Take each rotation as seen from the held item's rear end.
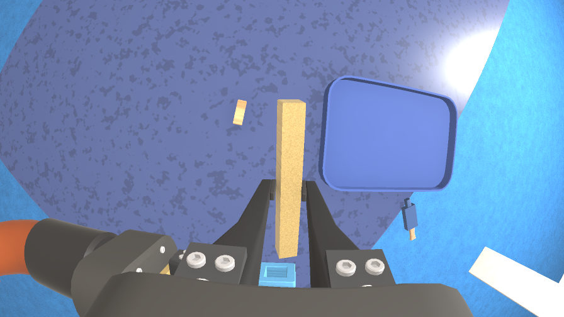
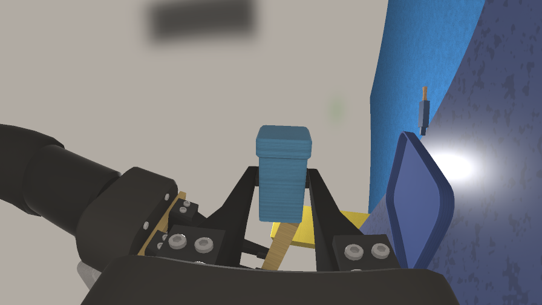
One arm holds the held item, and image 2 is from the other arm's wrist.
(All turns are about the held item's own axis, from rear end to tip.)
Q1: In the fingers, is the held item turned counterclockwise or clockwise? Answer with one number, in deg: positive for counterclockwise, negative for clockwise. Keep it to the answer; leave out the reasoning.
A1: 16
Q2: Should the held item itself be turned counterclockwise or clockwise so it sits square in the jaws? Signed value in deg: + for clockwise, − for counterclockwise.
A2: 16
